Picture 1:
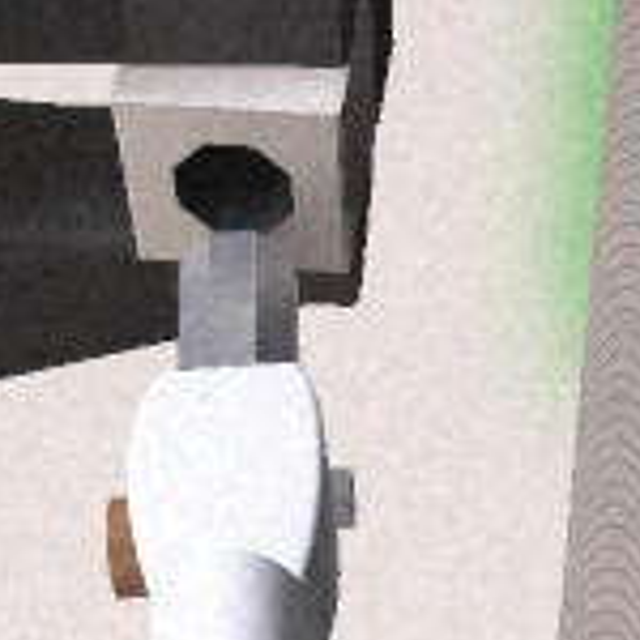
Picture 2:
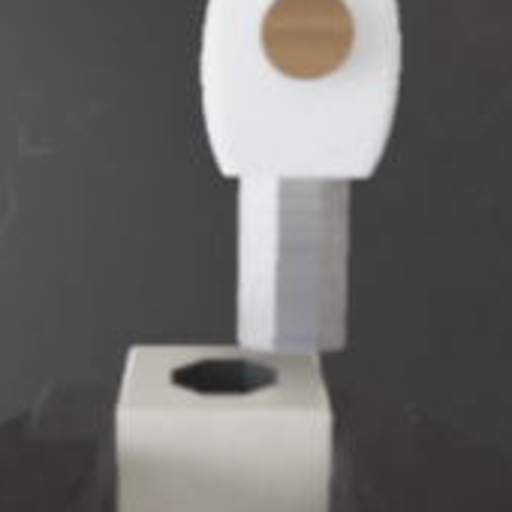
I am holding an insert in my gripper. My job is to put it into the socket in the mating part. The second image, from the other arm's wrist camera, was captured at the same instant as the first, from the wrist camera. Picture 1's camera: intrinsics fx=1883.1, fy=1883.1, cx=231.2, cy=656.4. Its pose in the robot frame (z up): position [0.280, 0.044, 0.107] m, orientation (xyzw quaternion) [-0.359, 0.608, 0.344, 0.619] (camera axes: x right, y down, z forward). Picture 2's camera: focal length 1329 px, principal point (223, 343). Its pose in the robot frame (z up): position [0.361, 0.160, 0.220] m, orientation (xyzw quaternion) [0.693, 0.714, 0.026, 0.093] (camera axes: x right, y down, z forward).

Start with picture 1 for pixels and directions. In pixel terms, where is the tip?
(240, 269)

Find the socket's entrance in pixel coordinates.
(233, 190)

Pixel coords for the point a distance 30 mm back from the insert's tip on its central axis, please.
(237, 592)

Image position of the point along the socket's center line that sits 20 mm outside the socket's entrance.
(184, 394)

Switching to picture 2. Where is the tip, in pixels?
(290, 345)

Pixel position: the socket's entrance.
(223, 376)

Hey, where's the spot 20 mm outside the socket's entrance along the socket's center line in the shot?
(223, 144)

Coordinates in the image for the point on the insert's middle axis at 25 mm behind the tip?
(296, 47)

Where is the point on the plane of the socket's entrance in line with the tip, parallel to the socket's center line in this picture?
(289, 374)

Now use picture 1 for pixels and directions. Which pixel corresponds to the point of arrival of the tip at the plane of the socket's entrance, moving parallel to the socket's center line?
(245, 244)

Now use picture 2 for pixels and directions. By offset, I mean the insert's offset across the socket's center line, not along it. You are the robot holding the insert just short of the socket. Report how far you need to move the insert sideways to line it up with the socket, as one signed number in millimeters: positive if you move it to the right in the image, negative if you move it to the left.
-5.7 mm

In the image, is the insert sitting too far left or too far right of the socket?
Right

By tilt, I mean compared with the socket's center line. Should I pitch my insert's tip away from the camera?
Yes.

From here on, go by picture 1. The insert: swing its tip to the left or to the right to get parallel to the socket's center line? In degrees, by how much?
right, 9.5°

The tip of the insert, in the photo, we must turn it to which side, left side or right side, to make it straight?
right

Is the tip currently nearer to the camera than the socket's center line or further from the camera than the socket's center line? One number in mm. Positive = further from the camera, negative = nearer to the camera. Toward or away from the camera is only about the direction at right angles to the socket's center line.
5.4

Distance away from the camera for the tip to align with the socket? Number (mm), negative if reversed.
-5.4
